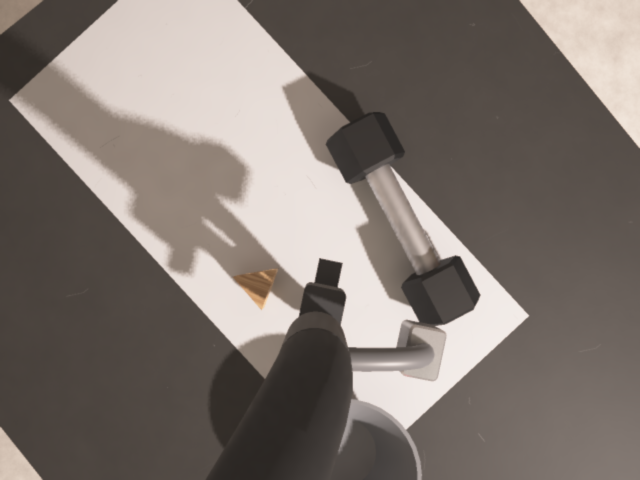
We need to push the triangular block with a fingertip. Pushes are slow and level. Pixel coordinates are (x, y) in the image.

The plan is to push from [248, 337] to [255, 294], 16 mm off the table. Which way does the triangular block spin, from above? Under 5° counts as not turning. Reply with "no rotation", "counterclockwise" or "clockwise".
counterclockwise
